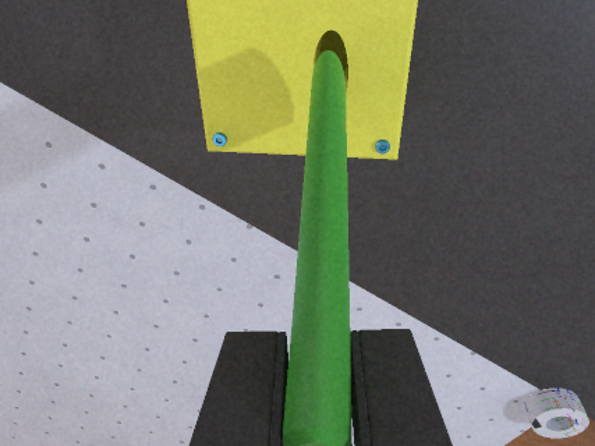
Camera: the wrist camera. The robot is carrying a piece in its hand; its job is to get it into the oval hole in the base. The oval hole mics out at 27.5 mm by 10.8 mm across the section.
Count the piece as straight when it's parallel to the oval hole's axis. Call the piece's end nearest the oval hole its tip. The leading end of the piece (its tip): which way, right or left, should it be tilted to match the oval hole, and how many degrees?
Right, 4°
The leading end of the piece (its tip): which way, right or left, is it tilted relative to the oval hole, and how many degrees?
Left, 4°
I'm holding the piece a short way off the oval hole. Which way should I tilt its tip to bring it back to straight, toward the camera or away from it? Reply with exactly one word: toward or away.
away
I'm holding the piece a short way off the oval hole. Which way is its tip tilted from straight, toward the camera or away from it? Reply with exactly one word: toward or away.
toward
